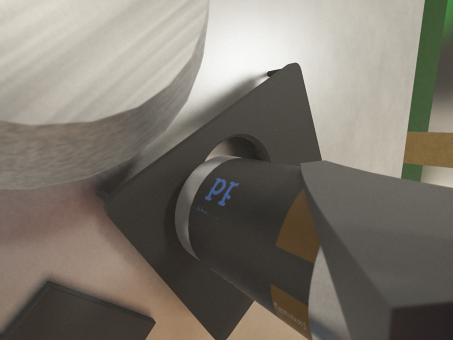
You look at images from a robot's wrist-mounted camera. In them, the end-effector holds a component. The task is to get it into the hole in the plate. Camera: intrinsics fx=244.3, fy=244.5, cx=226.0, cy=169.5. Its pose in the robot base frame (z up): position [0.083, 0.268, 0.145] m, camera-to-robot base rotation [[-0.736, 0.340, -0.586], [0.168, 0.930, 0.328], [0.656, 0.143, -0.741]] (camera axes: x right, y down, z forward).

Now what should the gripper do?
Move the component 15.9 mm toward the top of the picture and 23.7 mm to the far side. Then guide it straight in.
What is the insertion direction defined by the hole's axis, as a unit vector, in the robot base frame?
[0.00, 0.00, -1.00]
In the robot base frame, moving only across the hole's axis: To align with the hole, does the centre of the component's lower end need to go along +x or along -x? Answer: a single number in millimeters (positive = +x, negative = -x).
-28.5
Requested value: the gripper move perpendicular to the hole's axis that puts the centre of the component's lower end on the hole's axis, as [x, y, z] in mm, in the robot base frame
[-28.5, 1.7, 0.0]
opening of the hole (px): (239, 186)
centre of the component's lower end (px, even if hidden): (219, 206)
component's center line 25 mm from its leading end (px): (250, 219)
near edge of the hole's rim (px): (202, 172)
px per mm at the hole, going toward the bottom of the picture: 1.5
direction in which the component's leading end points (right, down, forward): [-0.66, -0.14, 0.74]
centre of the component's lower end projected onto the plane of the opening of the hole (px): (206, 201)
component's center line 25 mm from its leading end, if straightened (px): (250, 219)
